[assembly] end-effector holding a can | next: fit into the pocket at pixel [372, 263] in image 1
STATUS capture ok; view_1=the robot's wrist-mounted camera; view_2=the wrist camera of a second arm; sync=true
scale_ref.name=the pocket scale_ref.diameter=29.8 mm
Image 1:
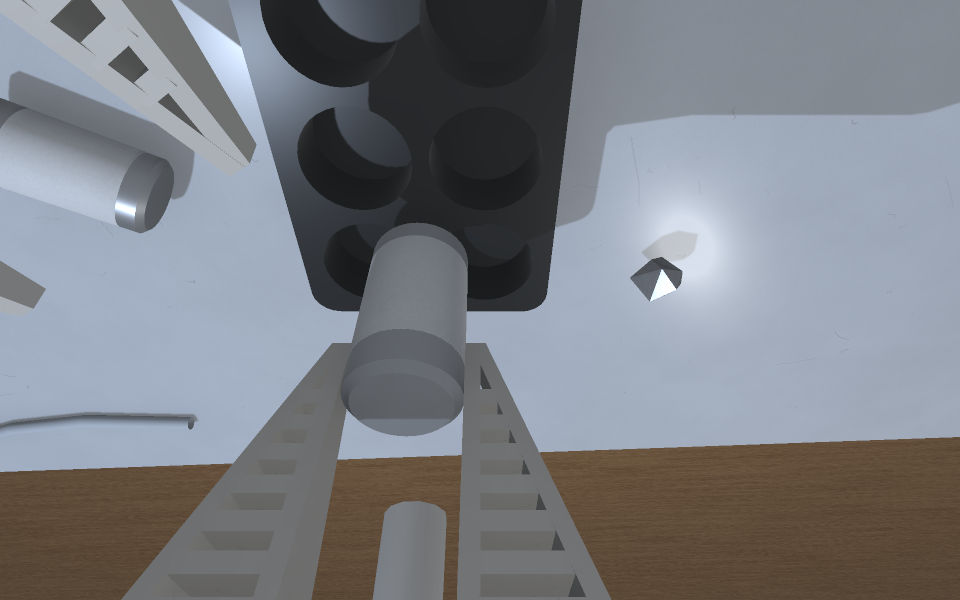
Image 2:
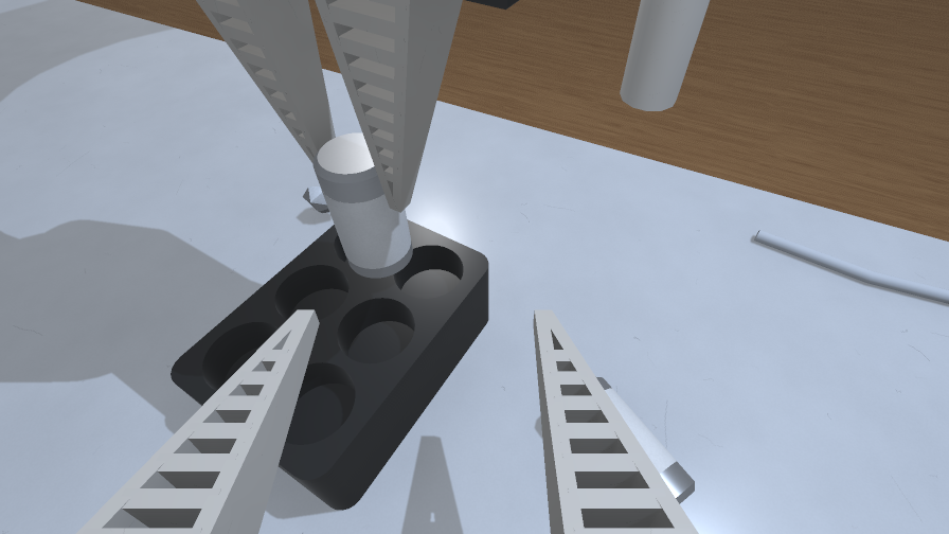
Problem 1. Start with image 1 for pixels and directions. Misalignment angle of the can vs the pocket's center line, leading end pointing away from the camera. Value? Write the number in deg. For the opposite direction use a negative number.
0
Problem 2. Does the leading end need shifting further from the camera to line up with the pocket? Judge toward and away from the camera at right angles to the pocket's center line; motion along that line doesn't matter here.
Yes
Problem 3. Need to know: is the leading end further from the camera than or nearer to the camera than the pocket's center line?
Nearer
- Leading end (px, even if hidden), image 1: [421, 257]
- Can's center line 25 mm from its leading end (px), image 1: [413, 319]
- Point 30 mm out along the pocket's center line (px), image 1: [355, 334]
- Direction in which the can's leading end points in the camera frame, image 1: [0.00, -0.68, 0.74]
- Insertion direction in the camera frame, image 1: [0.00, -0.68, 0.74]
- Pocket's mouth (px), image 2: [428, 270]
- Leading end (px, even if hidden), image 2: [381, 256]
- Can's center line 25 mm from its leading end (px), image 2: [368, 211]
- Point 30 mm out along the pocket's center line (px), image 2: [420, 219]
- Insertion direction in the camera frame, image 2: [0.01, 0.63, 0.77]
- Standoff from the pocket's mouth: 9 mm
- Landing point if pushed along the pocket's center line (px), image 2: [385, 269]
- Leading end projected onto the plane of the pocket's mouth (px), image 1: [423, 239]
